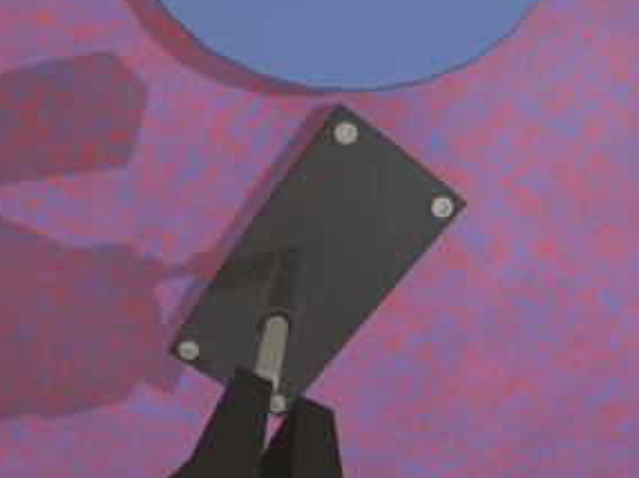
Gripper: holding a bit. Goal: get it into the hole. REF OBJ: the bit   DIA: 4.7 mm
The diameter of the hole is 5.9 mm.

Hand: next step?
It's lined up and straight, so slide it straight in.
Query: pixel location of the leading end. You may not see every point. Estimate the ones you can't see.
(277, 324)
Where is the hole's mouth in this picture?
(278, 324)
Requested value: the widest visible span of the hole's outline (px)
27
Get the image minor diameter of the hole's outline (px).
24
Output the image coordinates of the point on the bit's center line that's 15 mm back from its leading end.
(270, 357)
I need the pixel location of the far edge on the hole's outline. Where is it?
(275, 336)
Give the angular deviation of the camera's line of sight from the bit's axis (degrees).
25
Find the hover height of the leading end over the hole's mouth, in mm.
0
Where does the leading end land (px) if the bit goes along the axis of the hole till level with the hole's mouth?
(277, 324)
